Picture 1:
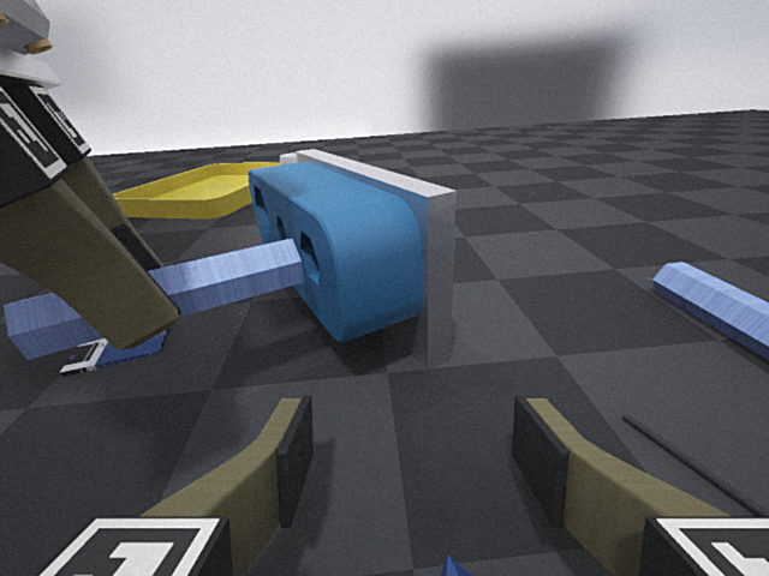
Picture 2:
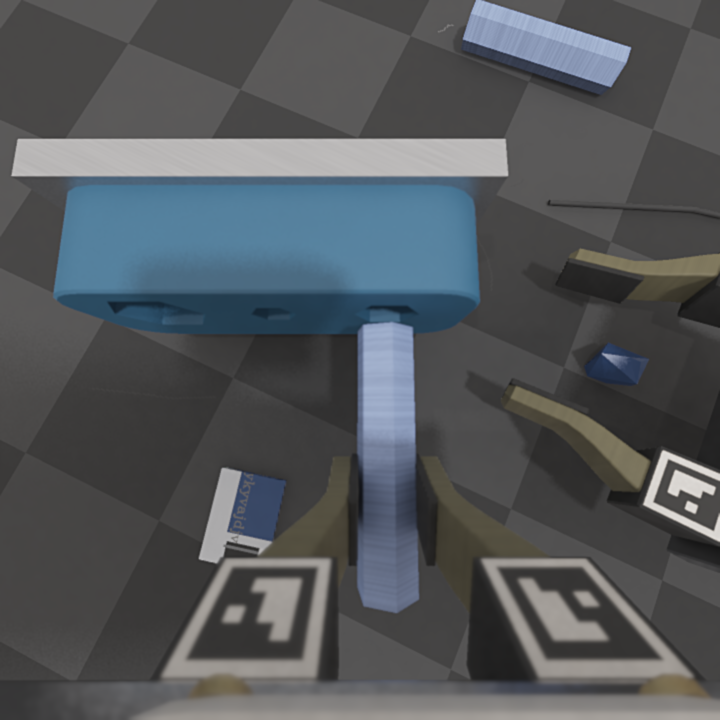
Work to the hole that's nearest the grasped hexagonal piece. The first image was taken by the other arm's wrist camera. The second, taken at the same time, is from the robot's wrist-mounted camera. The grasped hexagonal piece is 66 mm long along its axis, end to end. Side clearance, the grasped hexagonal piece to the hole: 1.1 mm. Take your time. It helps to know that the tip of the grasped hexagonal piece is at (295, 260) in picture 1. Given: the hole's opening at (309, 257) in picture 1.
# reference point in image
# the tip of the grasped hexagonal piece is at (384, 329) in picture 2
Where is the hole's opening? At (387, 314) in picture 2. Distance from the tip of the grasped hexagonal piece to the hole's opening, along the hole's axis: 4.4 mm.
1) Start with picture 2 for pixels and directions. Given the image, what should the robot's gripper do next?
Twist the grasped hexagonal piece 19° clockwise, as seen from its back end. Move the grasped hexagonal piece 1 mm right. Then guide it straight in.
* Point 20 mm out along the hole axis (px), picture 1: (243, 274)
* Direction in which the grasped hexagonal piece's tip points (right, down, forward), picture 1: [0.87, -0.28, 0.41]
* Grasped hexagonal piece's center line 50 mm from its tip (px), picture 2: (386, 524)
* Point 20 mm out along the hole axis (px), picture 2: (387, 387)
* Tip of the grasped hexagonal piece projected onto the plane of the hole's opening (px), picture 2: (384, 314)
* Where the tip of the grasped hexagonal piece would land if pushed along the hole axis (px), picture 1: (308, 257)
